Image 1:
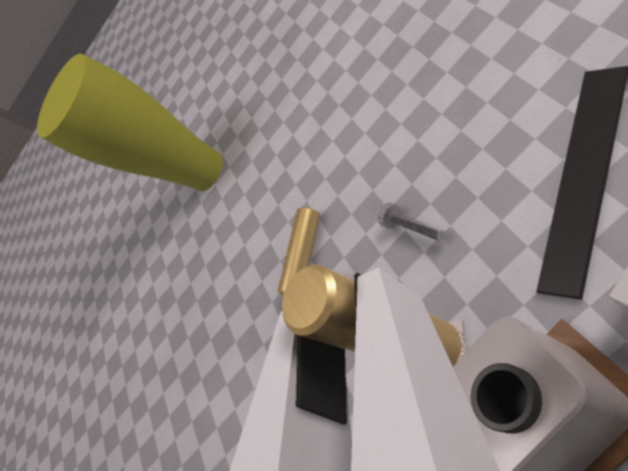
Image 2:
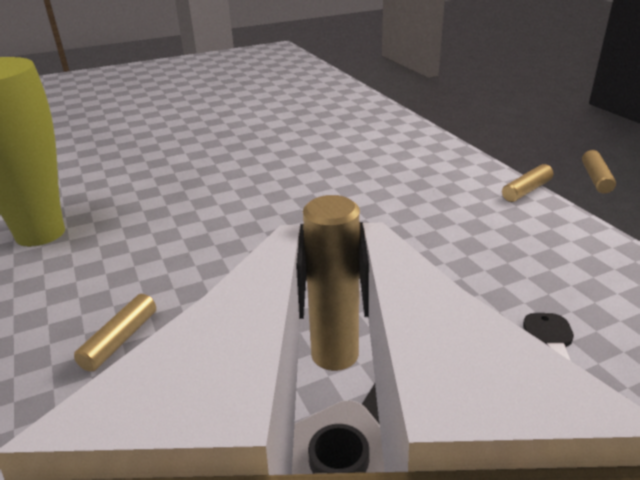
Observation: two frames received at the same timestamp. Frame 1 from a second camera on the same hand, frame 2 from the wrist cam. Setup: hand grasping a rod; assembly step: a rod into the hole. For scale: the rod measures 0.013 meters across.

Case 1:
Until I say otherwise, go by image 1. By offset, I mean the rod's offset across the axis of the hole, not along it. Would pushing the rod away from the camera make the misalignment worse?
Yes

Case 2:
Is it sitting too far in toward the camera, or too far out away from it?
Too far out away from it
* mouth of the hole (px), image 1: [501, 396]
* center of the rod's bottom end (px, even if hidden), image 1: [438, 347]
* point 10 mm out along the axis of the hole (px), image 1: [483, 391]
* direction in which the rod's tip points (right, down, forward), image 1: [0.65, 0.33, 0.68]
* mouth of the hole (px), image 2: [338, 447]
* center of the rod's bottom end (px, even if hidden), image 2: [335, 355]
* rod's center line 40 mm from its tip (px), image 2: [331, 231]
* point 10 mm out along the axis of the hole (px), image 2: [338, 424]
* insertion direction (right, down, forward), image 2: [0.03, 0.83, 0.55]
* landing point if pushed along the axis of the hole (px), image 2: [336, 425]
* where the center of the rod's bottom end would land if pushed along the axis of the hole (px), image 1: [492, 368]

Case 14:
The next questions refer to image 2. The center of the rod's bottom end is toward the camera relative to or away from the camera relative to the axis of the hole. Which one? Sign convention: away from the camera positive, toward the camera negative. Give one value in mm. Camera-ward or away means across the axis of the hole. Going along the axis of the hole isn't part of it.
7.8
